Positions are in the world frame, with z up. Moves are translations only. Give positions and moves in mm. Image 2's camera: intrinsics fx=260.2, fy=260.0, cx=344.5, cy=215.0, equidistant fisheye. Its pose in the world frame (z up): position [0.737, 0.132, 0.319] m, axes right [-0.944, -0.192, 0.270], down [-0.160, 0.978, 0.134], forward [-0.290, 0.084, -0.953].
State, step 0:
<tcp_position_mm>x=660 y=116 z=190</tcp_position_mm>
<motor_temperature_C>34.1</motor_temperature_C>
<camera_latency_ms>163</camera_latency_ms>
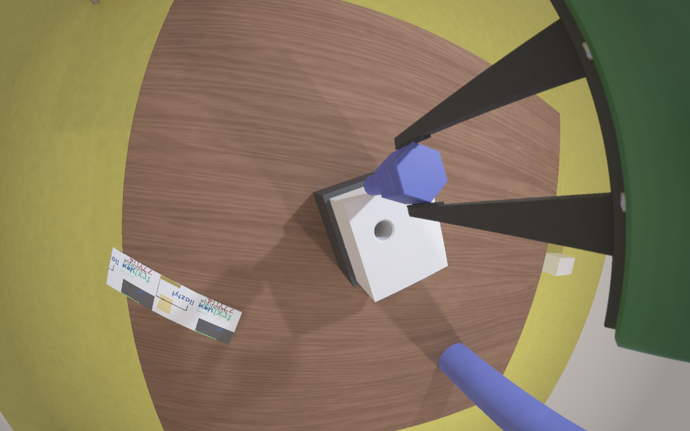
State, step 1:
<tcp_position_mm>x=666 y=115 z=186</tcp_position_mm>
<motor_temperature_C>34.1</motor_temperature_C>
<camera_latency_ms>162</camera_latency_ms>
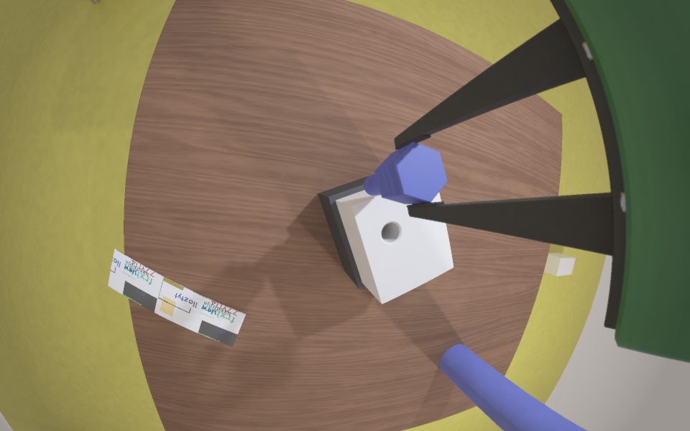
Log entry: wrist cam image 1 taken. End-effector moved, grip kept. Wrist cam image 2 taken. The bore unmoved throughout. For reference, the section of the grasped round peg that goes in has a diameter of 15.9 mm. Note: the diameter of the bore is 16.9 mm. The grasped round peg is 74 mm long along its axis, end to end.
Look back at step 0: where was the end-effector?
x=660 y=116 z=190
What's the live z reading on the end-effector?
186
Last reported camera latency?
162 ms
